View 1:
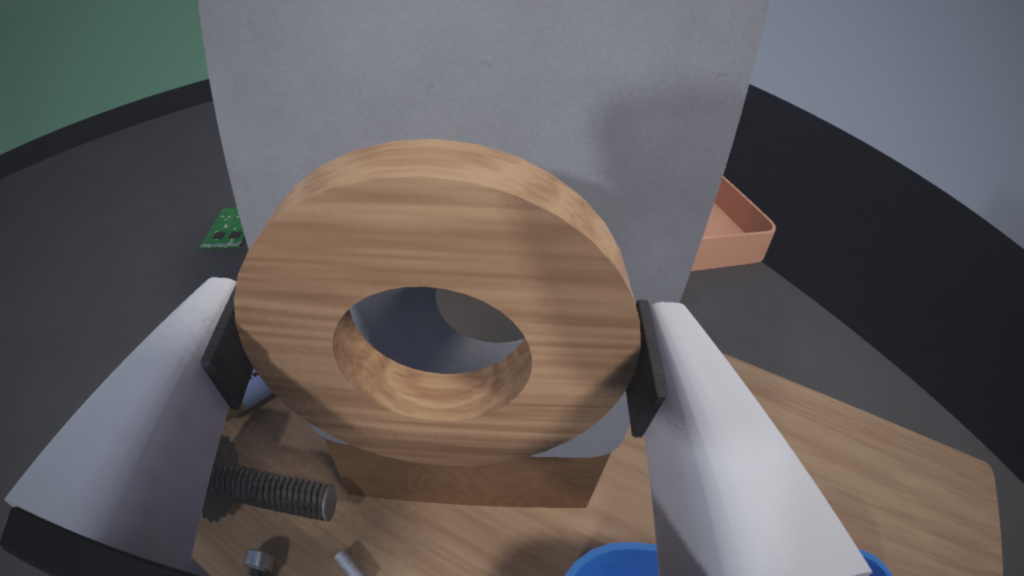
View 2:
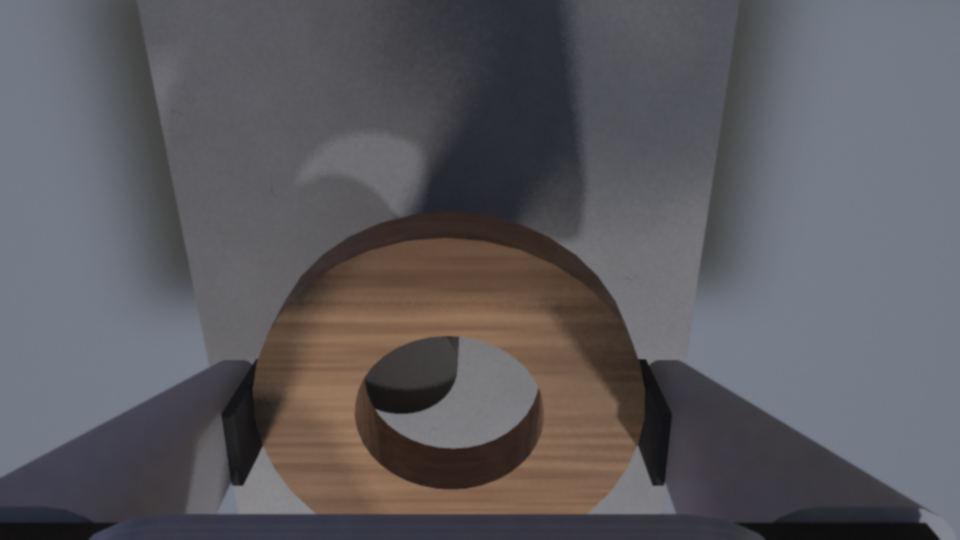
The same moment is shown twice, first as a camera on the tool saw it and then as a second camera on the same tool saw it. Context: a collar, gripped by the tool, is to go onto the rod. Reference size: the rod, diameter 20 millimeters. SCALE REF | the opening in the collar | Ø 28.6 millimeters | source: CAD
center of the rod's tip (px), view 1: (497, 300)
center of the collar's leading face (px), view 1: (438, 315)
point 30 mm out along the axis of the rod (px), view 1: (492, 466)
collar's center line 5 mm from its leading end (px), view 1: (434, 338)
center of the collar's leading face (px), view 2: (451, 379)
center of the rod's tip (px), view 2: (398, 366)
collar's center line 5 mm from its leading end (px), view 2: (450, 397)
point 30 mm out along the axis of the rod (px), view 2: (374, 494)
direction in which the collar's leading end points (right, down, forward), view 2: [0.00, -0.44, 0.90]
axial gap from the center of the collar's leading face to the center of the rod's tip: 4.0 mm
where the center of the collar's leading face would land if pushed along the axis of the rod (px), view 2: (452, 365)
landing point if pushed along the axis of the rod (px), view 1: (441, 297)
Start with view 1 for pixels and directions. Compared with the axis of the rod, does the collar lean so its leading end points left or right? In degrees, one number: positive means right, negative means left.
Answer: 0
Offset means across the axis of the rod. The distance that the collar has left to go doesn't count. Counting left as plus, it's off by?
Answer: 9.1 mm
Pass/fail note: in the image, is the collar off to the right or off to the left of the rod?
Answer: Off to the left
